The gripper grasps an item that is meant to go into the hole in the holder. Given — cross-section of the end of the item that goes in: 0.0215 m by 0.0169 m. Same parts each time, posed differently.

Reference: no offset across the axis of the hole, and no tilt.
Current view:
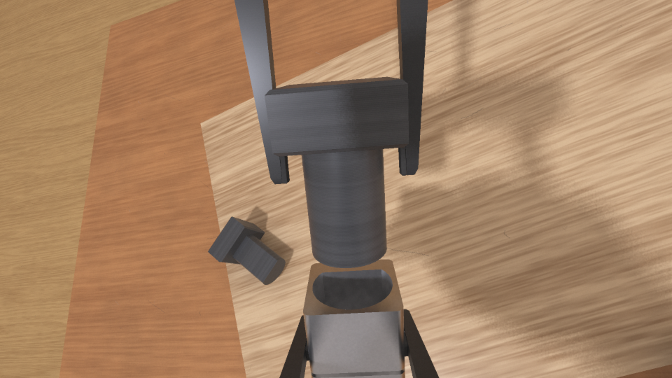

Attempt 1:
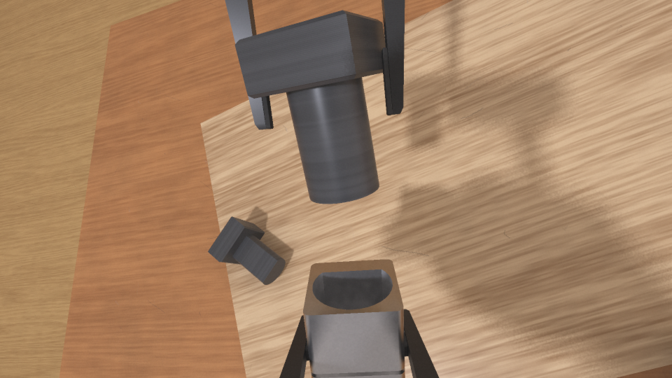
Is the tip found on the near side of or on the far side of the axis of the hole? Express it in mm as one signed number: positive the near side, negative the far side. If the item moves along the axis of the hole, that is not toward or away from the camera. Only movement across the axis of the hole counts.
-10

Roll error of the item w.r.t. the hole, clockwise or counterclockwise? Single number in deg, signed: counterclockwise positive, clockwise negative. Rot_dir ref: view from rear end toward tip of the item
-21

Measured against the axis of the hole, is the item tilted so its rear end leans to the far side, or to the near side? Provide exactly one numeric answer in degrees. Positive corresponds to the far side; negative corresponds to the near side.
1
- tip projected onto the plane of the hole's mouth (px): [350, 265]

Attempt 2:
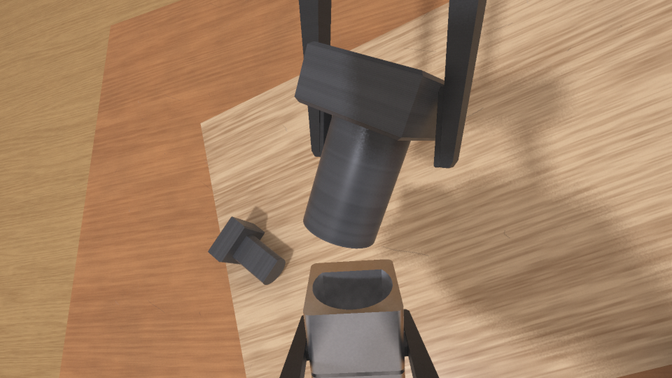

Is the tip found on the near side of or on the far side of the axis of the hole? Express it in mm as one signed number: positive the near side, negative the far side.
-2

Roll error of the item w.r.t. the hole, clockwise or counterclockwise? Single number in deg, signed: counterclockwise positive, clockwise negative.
-34

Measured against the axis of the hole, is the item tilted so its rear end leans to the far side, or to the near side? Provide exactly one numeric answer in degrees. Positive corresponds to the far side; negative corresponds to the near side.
-1
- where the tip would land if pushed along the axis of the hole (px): [343, 281]

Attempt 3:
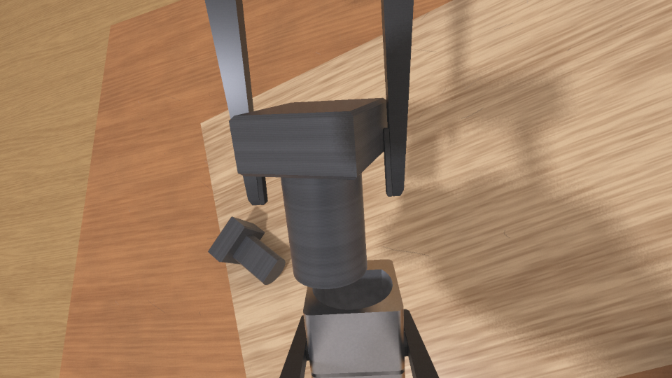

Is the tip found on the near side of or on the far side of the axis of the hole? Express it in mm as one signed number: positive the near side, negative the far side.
1

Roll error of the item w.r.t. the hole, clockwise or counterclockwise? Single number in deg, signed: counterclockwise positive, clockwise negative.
-19

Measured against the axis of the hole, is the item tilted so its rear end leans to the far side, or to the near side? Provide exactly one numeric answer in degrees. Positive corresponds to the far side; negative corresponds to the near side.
0
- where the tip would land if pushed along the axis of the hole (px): [332, 287]

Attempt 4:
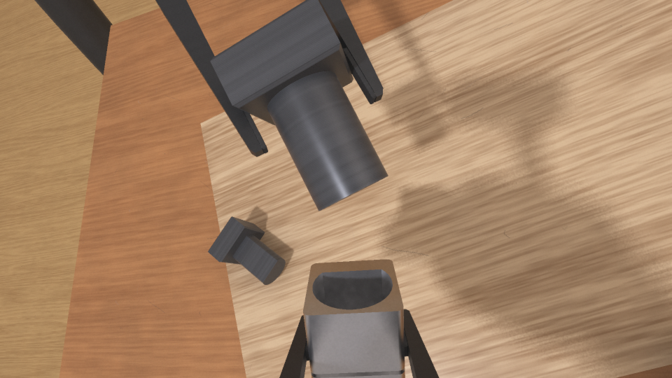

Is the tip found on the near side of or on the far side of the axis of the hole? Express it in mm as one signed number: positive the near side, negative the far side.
-1

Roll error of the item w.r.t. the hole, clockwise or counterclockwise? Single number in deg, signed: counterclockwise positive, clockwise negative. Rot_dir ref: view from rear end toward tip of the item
-2

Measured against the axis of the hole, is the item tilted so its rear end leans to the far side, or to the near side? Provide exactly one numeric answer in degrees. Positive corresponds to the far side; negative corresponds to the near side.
20
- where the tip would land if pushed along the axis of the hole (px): [359, 281]

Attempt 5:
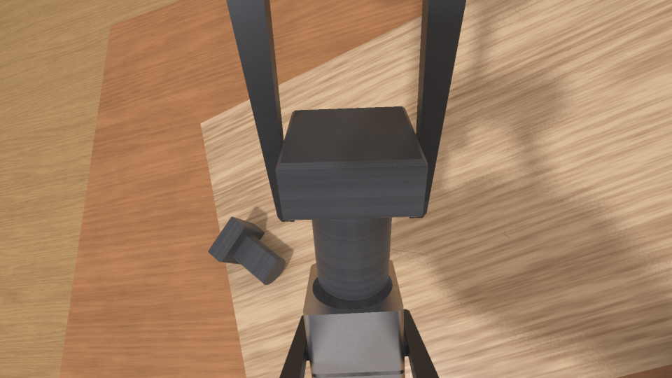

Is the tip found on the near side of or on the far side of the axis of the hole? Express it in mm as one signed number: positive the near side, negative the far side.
-2

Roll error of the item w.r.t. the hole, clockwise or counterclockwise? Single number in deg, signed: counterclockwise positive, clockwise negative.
0

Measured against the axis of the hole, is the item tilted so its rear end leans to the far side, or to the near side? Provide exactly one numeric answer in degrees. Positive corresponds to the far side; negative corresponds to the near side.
-16
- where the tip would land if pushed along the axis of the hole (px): [353, 280]

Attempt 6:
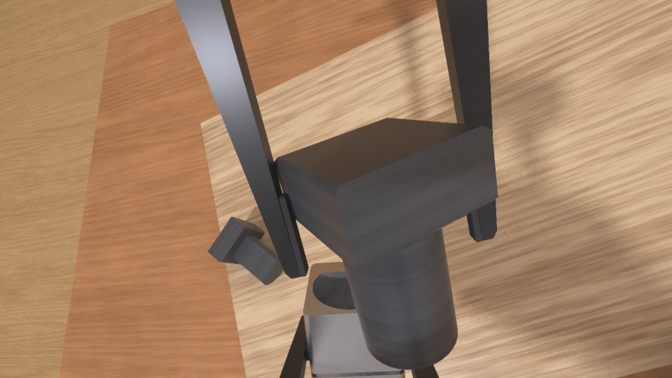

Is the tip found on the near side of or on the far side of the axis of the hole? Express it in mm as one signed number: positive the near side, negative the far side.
23

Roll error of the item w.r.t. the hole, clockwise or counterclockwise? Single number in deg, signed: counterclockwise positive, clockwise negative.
28

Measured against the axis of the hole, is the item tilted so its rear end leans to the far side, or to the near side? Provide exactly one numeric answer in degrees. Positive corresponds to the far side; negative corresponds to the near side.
-4
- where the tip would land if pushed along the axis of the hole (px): [409, 337]

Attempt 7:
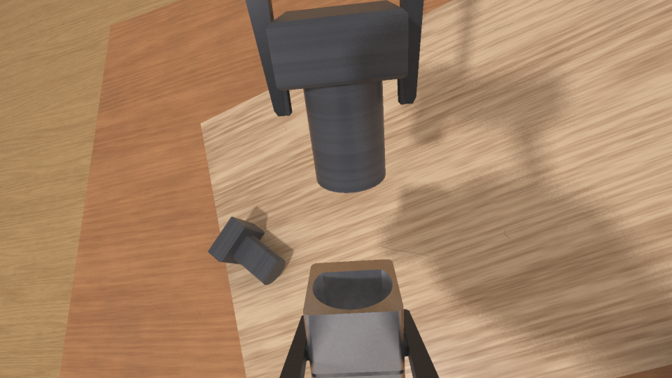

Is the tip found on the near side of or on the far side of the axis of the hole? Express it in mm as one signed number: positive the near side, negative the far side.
-14

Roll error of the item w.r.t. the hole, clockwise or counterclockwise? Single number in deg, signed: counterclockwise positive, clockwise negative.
0

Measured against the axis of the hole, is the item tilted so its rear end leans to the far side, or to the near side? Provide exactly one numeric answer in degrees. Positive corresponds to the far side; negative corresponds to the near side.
-13
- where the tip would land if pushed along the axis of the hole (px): [356, 259]
